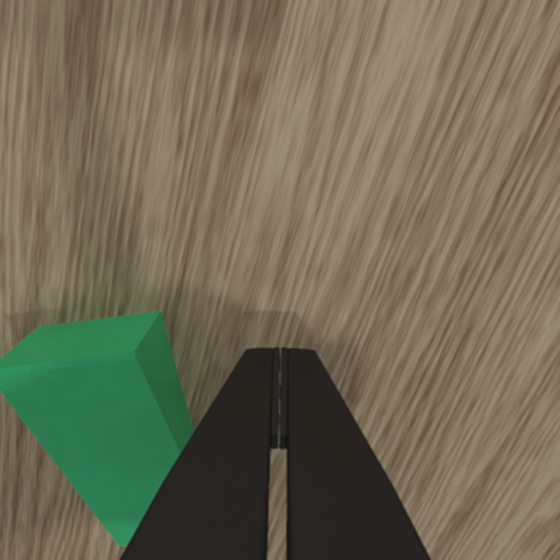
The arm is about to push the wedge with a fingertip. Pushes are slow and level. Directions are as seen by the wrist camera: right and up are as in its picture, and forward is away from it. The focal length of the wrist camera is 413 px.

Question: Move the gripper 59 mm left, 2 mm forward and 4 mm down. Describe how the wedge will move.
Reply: It slides, and turns counterclockwise by about 35° (seen from above).
